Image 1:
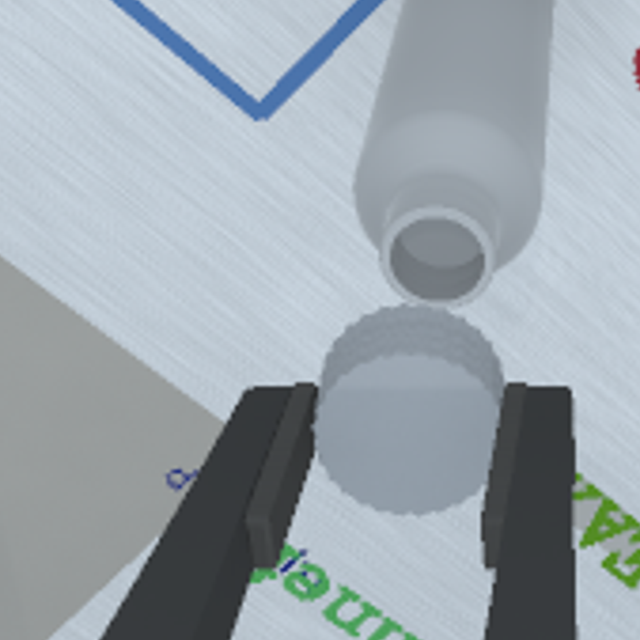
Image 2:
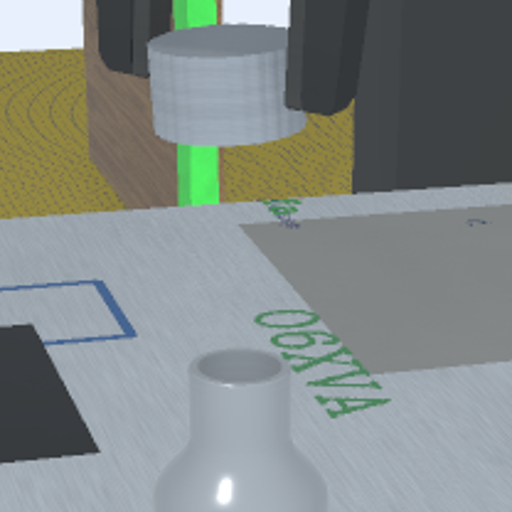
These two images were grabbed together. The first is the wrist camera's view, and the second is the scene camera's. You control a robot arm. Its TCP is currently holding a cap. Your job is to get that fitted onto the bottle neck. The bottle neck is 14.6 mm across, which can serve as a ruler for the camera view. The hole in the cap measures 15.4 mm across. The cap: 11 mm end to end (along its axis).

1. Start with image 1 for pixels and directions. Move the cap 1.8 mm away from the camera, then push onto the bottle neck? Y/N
No. Swing the cap's back end 3° left, pivoting on its leading end. Then make that move, and guide it straight on.
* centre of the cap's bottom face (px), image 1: (413,384)
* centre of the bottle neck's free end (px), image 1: (437,260)
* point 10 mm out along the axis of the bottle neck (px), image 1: (431,297)
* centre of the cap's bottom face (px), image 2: (230,126)
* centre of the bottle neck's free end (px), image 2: (239,366)
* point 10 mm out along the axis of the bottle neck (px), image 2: (239,297)
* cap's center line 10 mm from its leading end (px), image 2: (225,48)
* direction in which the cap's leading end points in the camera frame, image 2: [0.03, 0.87, 0.50]
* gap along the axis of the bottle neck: 33.9 mm
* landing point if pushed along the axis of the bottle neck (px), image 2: (233,370)
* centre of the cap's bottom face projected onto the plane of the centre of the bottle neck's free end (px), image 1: (436,247)
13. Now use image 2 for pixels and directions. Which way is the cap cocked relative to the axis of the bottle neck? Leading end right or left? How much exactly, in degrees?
right, 3°
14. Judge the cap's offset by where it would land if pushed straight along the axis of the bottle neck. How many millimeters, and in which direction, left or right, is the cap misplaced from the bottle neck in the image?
0.9 mm, left
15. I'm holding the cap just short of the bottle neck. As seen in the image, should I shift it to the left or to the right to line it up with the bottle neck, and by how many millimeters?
To the right, 0.9 mm
